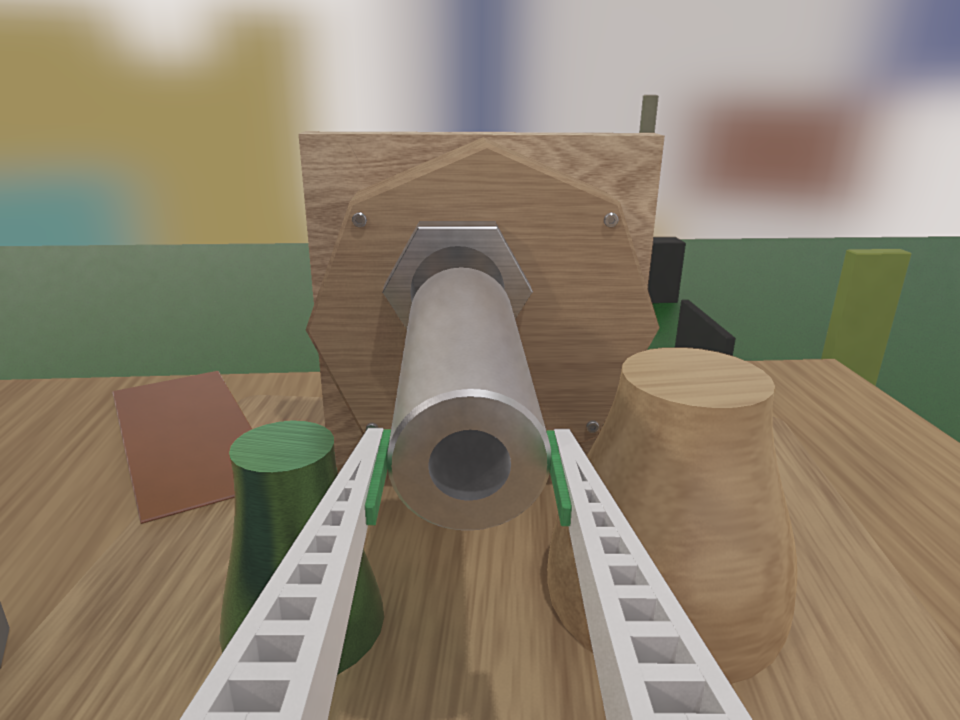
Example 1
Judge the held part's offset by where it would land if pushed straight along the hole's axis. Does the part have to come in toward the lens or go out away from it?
in
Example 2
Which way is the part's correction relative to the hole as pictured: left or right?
Left
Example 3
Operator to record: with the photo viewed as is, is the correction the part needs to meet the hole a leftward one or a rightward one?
Leftward
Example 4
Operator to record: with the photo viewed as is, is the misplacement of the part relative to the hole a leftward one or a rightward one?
Rightward
